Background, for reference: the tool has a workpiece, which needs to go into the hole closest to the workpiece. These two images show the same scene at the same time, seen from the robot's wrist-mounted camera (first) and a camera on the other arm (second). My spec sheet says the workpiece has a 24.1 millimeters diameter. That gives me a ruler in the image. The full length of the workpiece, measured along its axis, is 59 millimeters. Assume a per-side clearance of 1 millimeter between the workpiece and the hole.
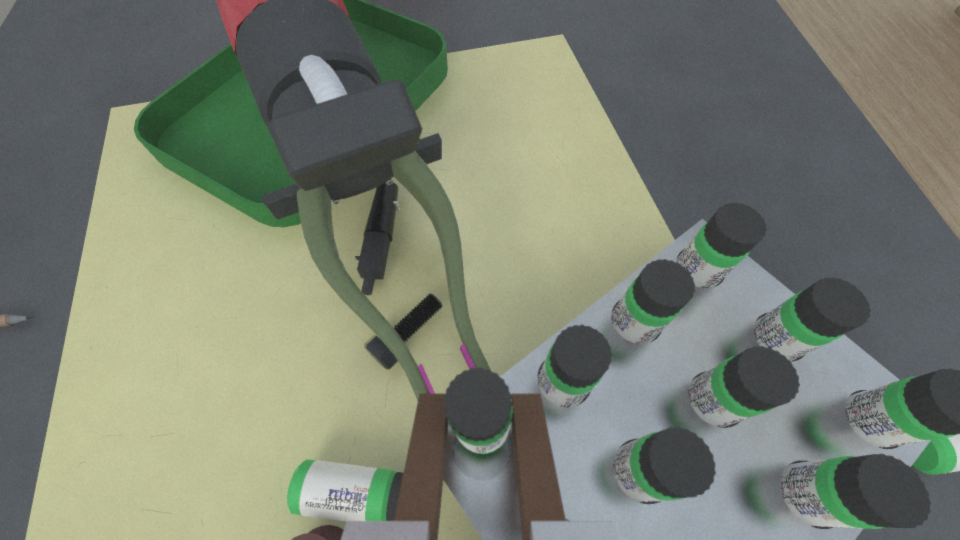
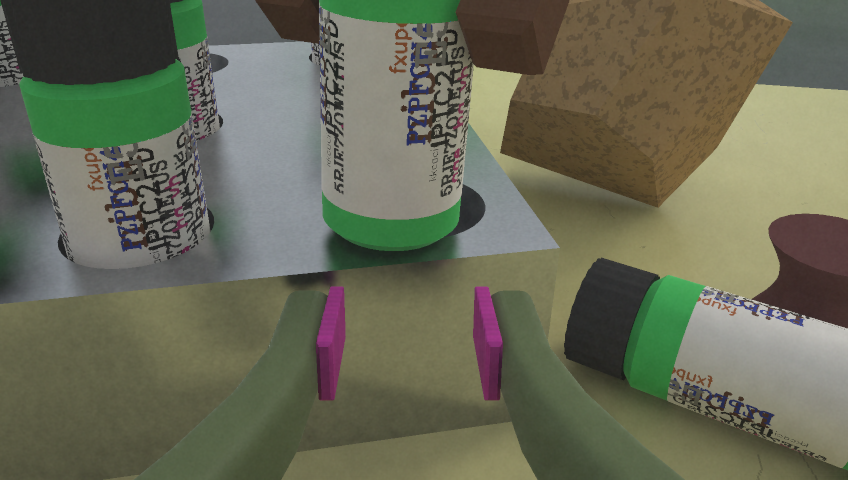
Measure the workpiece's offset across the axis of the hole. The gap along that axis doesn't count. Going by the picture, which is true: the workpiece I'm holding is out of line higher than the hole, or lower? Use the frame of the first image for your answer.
higher

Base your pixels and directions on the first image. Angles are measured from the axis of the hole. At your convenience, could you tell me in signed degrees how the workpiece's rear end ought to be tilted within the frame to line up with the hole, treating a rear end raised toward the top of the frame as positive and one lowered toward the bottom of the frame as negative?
+1.7°

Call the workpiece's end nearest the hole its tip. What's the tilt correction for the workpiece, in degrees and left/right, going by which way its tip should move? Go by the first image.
1.9° left

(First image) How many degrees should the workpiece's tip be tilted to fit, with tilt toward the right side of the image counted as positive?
-1.9°

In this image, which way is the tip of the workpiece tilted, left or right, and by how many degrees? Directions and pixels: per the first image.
Right, 1.9 degrees
